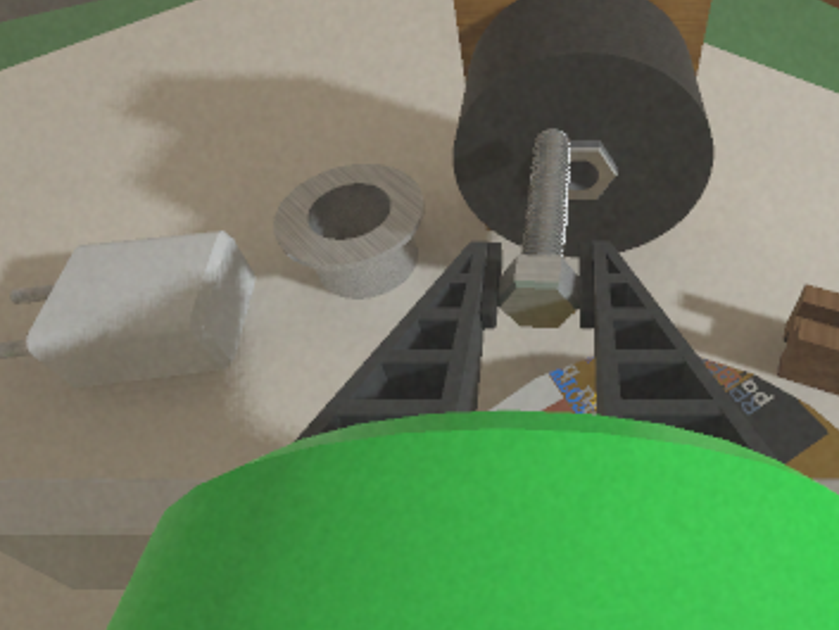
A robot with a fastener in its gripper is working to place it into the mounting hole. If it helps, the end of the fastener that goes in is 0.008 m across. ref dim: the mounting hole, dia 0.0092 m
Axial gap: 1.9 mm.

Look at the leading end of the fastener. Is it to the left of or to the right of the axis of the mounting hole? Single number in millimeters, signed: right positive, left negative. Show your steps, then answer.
Tip at (552, 143), mounting hole at (579, 175)
Gap along the axis ≈ 1.9 mm
Pushed straight in, it lands at (552, 138)
Its miss has a component of 26.0 px left
Scale that way ≈ 4.45 px/mm
Offset = 26.0 / 4.45 = 5.8 mm
So: -5.8
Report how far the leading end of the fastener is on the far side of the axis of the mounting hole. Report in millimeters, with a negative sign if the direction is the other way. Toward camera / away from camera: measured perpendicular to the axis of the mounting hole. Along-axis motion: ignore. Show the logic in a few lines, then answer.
Tip at (552, 143), mounting hole at (579, 175)
Gap along the axis ≈ 1.9 mm
Pushed straight in, it lands at (552, 138)
Its miss has a component of 37.9 px to the near side
Scale that way ≈ 3.53 px/mm
Offset = 37.9 / 3.53 = 10.7 mm
So: -10.7
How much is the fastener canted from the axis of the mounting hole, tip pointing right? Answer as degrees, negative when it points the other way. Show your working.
Tip at (552, 143)
30 mm back along its center line: (543, 245)
If it were straight, that would be at (550, 245)
The difference has a component of 7.3 px left
At about 5.51 px/mm, that's 7.3 / 5.51 = 1.3 mm
Its rear end leans asin(1.3 / 30) = 2° that way, so its tip points right
So: +2
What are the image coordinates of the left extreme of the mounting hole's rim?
(559, 175)
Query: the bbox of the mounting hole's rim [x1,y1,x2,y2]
[559, 160, 598, 190]
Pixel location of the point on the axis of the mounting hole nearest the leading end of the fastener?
(579, 181)
